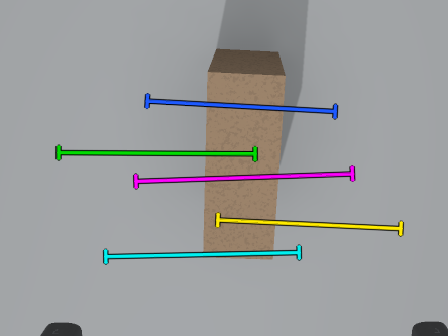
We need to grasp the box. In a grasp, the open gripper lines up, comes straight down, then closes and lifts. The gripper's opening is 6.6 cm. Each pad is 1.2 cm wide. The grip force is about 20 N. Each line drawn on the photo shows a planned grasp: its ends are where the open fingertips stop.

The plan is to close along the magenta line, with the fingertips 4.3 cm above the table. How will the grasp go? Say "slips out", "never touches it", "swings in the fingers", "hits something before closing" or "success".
never touches it
